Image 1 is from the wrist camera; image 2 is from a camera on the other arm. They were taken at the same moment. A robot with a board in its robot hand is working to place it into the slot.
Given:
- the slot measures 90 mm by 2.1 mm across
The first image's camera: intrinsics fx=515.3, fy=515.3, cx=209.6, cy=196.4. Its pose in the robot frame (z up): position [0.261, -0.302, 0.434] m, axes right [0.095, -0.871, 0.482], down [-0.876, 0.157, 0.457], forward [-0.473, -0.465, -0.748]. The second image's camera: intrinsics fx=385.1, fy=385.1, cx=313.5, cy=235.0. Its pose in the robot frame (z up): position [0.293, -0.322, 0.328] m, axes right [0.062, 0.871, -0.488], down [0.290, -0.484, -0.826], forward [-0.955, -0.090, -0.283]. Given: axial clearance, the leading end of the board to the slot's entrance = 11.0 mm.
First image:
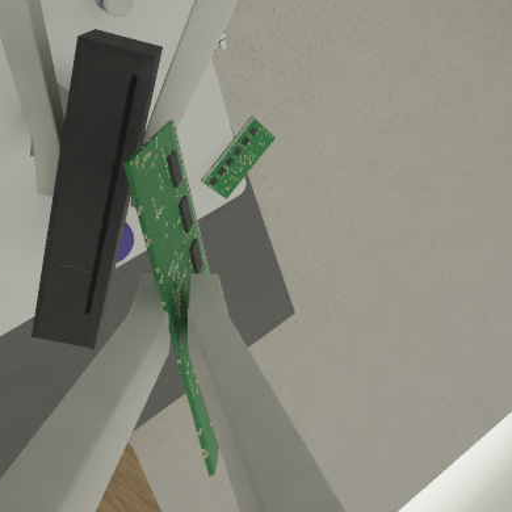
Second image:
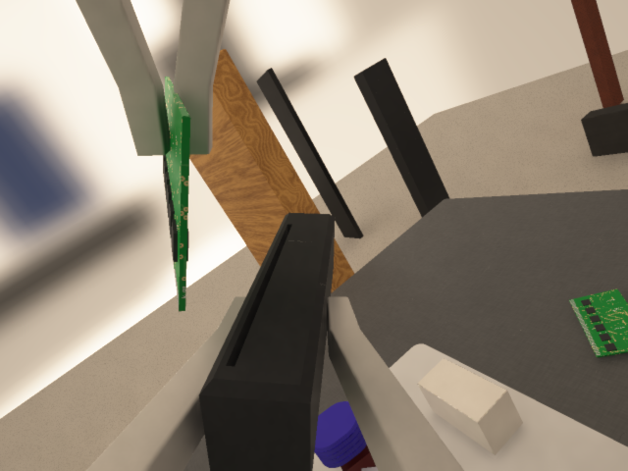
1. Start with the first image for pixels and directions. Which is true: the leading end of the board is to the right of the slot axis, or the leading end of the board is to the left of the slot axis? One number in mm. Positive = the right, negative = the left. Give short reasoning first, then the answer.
Leading end at (202, 252), slot at (108, 205)
Gap along the axis ≈ 11.0 mm
Pushed straight in, it lands at (203, 237)
Its miss has a component of 99.1 px to the right
Scale that way ≈ 2.92 px/mm
Offset = 99.1 / 2.92 = 33.9 mm
Final answer: 33.9

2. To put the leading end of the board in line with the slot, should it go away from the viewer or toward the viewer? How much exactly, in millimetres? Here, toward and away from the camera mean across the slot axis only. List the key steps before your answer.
The first image: leading end at (202, 252), slot at (108, 205)
The second image: leading end at (172, 234), slot at (269, 272)
Let g be the gap along the axis, d the offset away from the first image's camera, and s the offset to the right in the first image
s ≈ 33.9 mm
In the first image it looks 2.2 mm out along the axis: 0.43 g + 0.88 d - 0.2 s = 2.2
In the second image it looks 15.0 mm out along the axis: 0.88 g + 0.46 d + 0.09 s = 15.0
Solving: g = 11.1 mm, d = 4.8 mm
Final answer: 4.8 mm toward

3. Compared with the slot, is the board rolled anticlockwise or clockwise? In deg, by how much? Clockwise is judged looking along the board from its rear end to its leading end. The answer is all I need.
27° anticlockwise

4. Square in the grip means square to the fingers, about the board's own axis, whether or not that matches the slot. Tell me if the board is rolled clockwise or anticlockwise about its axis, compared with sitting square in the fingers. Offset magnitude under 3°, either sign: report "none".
Anticlockwise

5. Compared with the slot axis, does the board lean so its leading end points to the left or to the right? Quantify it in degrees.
9° right

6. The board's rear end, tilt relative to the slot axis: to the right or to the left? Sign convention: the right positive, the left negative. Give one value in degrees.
-9
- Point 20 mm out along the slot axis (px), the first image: (96, 231)
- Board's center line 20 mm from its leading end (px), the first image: (192, 282)
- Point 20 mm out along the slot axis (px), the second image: (266, 216)
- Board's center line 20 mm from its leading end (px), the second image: (172, 177)
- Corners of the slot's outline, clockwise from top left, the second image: (286, 225), (291, 225), (236, 361), (227, 360)
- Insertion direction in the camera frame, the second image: [0.00, 0.92, 0.39]
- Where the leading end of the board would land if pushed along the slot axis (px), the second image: (176, 262)

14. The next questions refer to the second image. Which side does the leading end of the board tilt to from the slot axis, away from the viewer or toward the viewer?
Away

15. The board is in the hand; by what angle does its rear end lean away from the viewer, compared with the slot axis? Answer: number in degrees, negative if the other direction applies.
-3
